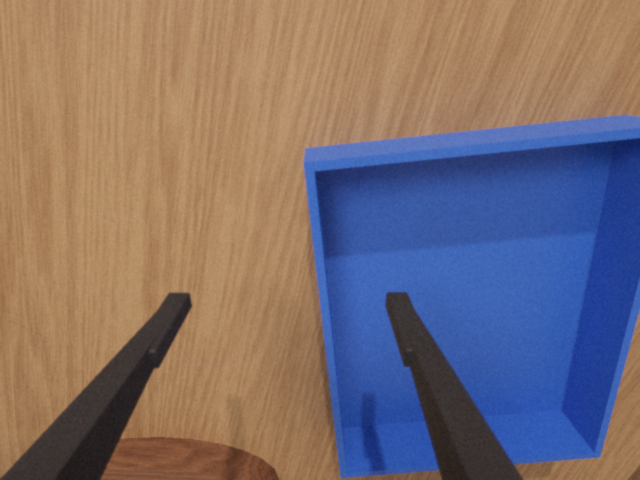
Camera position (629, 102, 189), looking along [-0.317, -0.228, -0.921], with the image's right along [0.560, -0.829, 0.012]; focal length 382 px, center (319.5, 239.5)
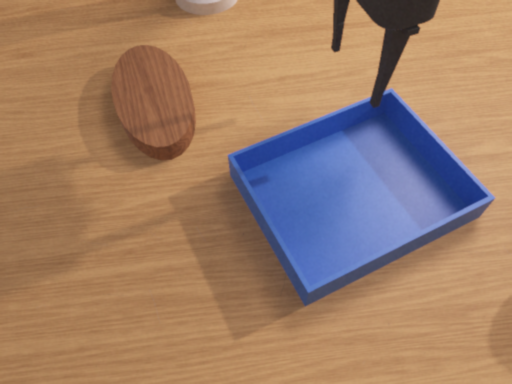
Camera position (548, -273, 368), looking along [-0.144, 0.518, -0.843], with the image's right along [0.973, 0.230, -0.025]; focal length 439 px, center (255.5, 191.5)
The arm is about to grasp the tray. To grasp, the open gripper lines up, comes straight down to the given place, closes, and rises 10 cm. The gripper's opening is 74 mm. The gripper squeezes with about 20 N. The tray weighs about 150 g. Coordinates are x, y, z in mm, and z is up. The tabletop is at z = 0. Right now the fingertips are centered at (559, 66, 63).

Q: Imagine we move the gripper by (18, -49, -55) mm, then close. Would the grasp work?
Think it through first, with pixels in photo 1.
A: Open fingertips: (322, 263) and (462, 263)
Their height above the table: 8 mm
Way in: a finger hits the tray at (318, 294).
Answer: No.

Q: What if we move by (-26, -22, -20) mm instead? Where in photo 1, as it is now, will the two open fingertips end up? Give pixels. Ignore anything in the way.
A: (220, 340) and (380, 339)

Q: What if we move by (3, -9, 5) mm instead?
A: (213, 313) and (412, 312)

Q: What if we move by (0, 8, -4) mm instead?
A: (175, 285) and (366, 285)

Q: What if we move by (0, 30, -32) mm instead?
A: (152, 228) and (320, 228)
